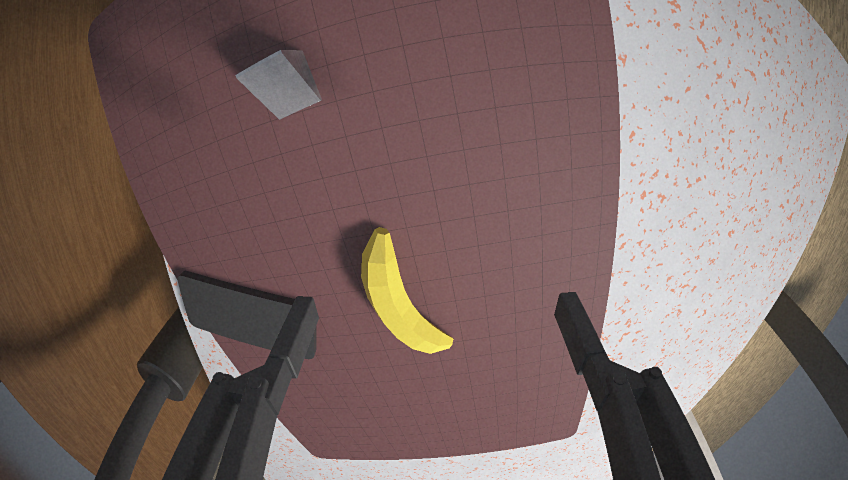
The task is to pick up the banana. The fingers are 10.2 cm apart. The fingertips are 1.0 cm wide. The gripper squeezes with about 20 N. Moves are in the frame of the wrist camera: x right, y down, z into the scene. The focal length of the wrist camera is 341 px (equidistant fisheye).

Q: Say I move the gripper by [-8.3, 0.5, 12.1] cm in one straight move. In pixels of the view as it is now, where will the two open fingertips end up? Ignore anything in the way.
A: [267, 281] and [388, 282]

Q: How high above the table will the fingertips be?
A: 1.5 cm

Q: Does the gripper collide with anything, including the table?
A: Yes.

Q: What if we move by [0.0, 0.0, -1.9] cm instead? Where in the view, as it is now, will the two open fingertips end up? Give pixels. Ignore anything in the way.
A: [301, 317] and [574, 313]

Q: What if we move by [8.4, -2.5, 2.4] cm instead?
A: [502, 247] and [669, 243]
